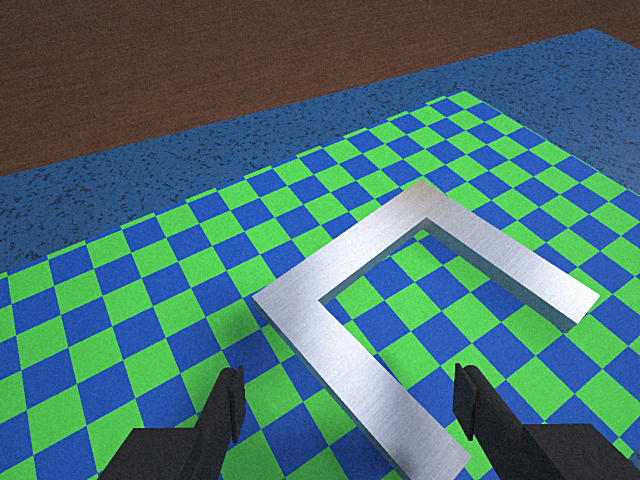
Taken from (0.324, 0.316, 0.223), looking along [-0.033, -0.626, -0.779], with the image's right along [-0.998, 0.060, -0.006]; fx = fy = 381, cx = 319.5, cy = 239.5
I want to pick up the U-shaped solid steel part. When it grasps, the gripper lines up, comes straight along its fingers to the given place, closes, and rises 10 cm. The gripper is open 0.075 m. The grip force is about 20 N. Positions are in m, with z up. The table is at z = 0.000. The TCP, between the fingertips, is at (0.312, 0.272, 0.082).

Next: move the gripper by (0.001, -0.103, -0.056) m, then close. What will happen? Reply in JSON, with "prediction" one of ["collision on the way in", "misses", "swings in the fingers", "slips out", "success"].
{"prediction": "misses"}

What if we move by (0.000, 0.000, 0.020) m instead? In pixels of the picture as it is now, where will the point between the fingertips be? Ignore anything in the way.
(352, 367)

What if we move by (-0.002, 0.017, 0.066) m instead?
(385, 367)

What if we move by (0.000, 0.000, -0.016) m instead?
(347, 400)

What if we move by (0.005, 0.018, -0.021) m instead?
(338, 456)

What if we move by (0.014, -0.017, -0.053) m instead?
(311, 388)

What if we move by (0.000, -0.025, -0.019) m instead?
(340, 343)

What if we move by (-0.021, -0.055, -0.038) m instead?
(373, 302)

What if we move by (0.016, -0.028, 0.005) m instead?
(300, 314)
